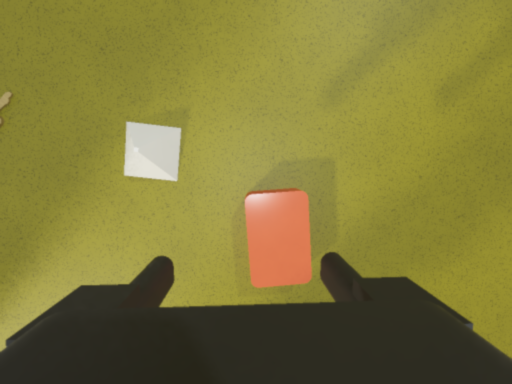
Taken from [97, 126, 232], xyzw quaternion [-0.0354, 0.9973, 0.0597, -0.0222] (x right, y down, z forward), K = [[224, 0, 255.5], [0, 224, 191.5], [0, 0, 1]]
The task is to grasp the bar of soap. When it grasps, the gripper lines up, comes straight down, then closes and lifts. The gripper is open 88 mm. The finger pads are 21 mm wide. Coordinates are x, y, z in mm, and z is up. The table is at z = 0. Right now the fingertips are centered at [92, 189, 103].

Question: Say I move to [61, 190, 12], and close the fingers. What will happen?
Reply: It's held firmly, and lifts cleanly.

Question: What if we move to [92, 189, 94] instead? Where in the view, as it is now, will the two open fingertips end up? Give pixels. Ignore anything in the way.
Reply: [178, 265] and [315, 262]

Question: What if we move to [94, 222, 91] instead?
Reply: [176, 310] and [307, 306]

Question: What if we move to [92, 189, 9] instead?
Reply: [204, 228] and [290, 226]

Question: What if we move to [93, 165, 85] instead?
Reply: [182, 224] and [313, 222]

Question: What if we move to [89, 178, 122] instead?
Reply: [168, 270] and [338, 265]

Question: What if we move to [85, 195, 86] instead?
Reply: [192, 269] and [321, 266]

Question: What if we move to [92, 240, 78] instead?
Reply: [183, 322] and [302, 318]

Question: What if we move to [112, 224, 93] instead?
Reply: [145, 313] and [279, 309]
